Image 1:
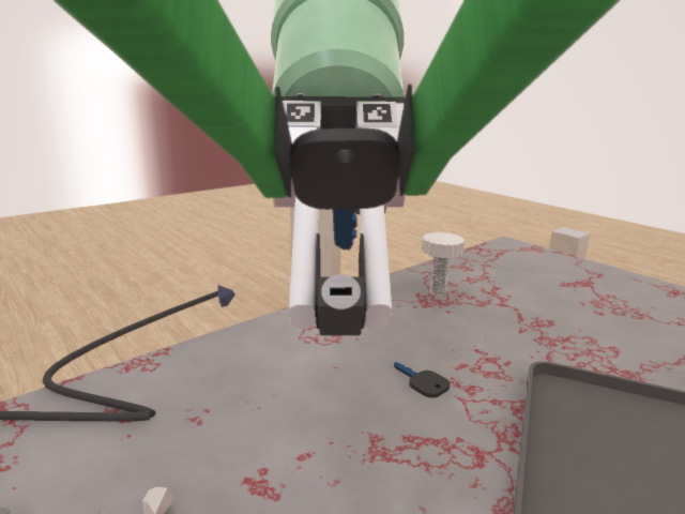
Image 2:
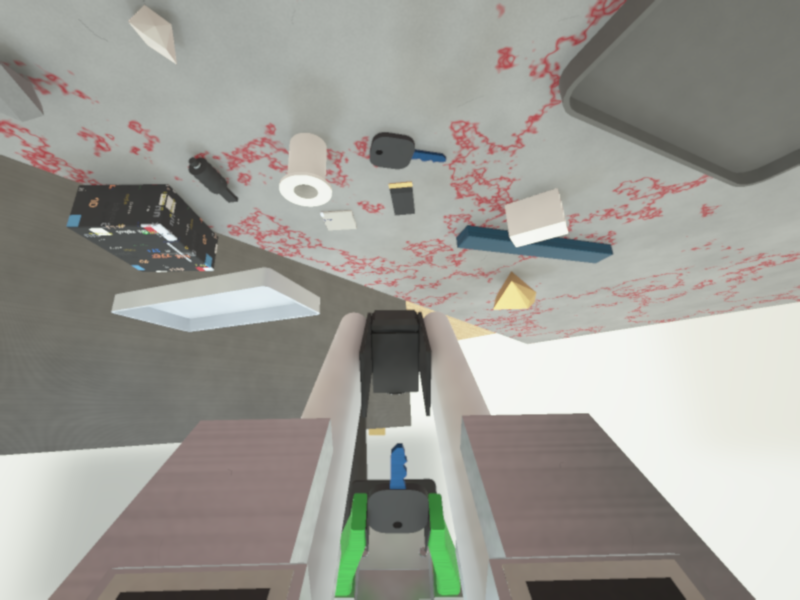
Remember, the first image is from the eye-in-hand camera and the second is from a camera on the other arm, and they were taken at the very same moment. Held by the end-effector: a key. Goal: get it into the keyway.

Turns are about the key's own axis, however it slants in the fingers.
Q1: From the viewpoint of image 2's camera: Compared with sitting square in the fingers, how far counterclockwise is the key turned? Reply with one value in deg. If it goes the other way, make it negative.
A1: 0
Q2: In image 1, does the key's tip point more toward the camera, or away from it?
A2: Away
